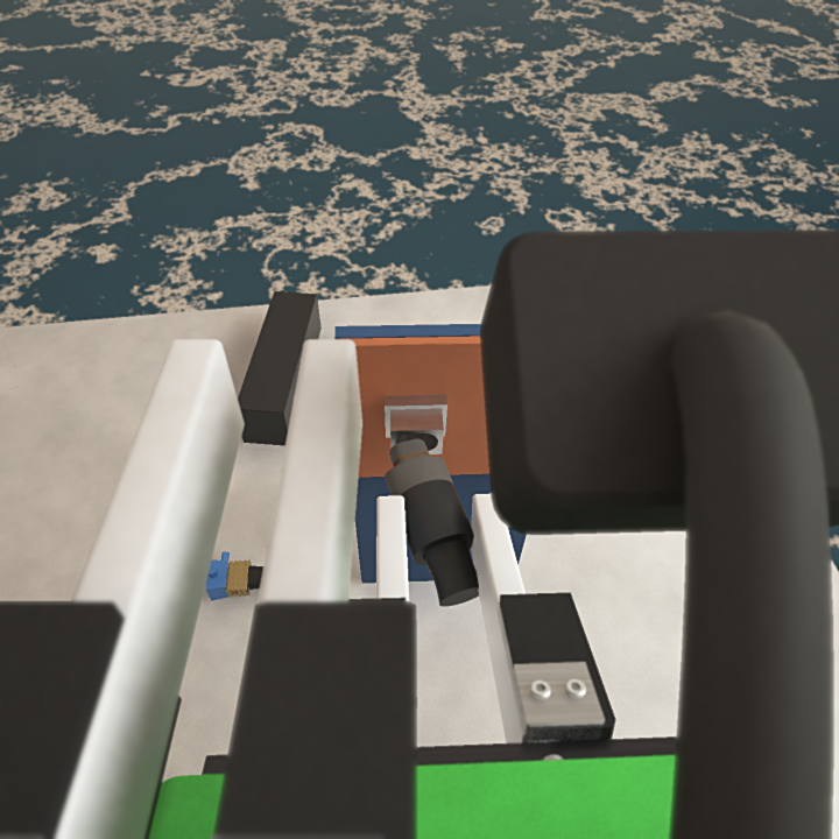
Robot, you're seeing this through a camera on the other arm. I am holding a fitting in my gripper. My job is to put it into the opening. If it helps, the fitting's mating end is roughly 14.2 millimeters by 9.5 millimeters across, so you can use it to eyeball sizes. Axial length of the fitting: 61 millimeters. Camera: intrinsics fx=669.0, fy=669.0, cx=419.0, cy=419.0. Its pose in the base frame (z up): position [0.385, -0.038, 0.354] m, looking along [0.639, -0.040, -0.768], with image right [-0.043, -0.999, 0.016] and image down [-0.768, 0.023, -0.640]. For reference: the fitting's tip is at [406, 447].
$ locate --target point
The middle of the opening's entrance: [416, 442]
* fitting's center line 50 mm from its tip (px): [451, 567]
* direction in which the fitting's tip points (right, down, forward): [-0.31, -0.78, 0.55]
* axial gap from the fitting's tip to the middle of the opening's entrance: 2.0 mm
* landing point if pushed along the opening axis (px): [406, 443]

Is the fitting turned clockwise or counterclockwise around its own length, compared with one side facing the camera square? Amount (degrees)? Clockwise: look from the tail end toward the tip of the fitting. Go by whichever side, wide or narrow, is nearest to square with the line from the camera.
clockwise, 12°

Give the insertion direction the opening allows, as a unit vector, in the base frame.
[1.00, 0.00, 0.00]

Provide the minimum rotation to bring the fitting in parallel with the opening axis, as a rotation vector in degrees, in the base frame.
[0, 4, -16]

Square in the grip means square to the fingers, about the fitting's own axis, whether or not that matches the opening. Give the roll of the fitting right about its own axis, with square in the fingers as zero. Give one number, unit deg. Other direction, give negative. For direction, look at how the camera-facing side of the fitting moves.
1

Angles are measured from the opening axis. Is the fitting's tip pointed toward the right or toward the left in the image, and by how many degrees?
Toward the left, 16°

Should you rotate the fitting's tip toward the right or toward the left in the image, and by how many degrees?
Toward the right, 16°

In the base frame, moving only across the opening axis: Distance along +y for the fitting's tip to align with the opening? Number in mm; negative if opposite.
-3.9

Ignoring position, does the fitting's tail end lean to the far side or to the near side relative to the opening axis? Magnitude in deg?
far side, 5°

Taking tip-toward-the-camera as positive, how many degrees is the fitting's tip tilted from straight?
5 degrees
